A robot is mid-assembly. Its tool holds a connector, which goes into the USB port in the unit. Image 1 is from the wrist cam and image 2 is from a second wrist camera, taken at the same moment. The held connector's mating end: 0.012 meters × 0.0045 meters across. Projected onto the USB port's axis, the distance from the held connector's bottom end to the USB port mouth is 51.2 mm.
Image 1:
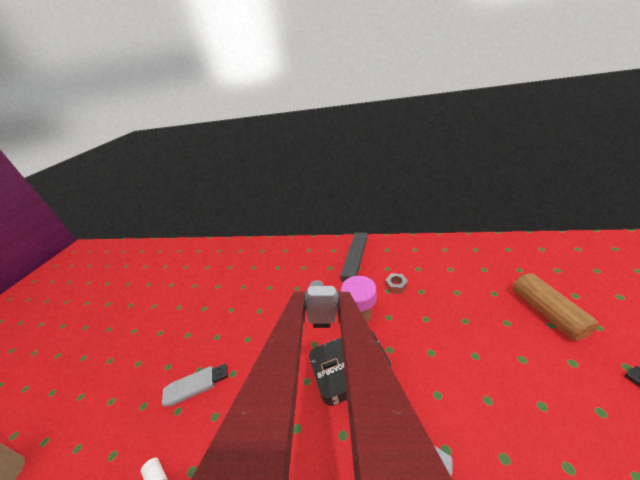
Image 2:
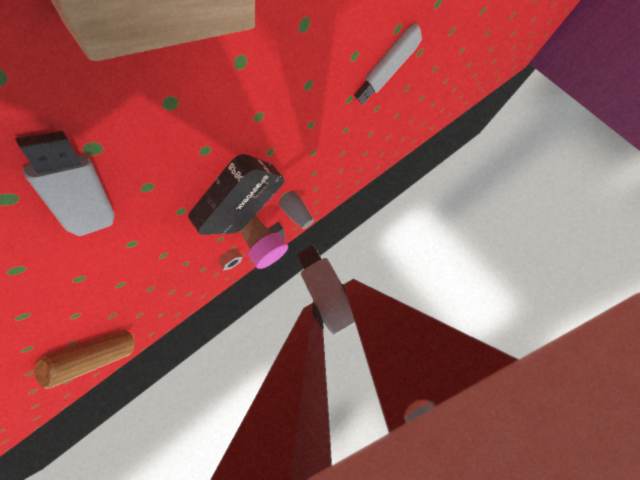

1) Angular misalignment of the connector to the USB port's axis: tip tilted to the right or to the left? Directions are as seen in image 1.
left
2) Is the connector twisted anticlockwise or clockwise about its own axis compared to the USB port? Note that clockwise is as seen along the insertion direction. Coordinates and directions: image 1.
clockwise
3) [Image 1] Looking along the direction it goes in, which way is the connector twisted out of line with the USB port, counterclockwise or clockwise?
It's twisted 19° clockwise out of line.
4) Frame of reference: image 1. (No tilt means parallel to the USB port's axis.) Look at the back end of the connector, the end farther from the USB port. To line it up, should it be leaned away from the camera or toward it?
Away
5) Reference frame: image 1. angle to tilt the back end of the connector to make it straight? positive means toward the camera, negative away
-18°
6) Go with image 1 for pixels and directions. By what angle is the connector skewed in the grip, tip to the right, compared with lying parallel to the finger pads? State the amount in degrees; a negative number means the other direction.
0
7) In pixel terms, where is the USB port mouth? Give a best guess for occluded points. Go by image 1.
[330, 364]
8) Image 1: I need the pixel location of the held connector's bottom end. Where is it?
[321, 325]
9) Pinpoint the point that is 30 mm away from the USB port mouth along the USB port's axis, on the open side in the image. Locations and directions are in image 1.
[324, 343]
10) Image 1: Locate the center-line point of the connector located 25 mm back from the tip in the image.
[321, 310]
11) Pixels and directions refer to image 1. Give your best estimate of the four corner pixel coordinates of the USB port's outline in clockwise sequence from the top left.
[321, 364], [336, 358], [338, 364], [323, 370]
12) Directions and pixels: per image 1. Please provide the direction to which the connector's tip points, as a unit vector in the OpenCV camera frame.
[0.00, 0.62, 0.79]
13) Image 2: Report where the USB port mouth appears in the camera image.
[260, 190]
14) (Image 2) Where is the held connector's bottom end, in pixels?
[305, 250]
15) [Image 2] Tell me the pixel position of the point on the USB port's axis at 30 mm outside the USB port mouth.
[286, 223]
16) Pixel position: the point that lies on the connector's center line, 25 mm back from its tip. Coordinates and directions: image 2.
[323, 284]
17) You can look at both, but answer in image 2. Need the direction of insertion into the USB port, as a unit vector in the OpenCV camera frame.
[-0.62, -0.76, 0.22]
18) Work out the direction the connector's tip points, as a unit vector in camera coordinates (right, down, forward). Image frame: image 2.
[-0.44, -0.76, 0.48]
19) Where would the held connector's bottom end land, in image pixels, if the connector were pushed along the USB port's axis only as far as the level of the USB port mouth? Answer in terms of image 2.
[259, 190]
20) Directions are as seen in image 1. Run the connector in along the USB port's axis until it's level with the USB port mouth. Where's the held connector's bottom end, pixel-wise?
[331, 364]
